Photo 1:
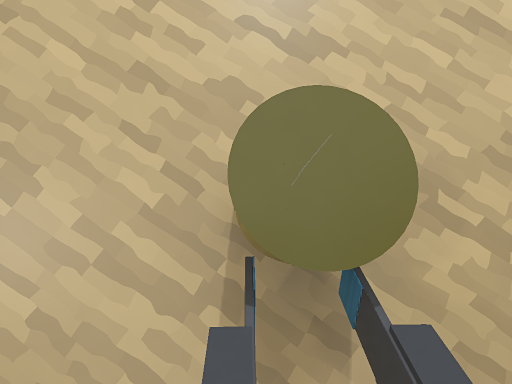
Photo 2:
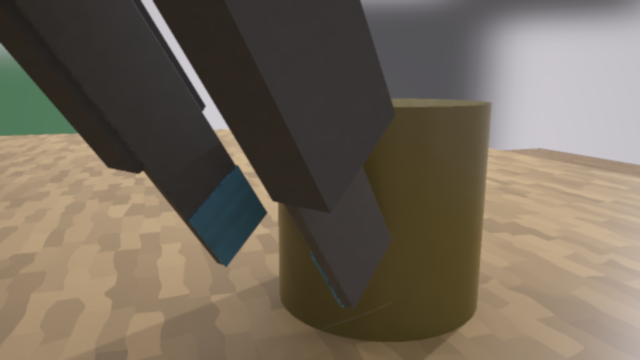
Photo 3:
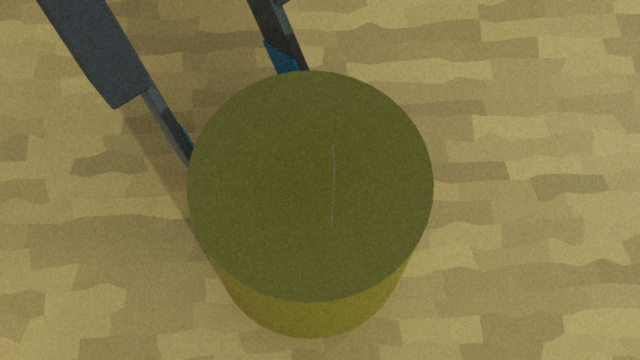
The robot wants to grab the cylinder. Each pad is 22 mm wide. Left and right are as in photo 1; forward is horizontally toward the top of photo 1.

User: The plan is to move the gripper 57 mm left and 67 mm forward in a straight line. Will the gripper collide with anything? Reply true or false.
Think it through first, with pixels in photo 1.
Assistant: Path of the gripper's tip: (297, 275) to (182, 137)
Height above the table: 24 mm to 24 mm
After 1 mm, a finger hits the cylinder at (343, 254).
Answer: true
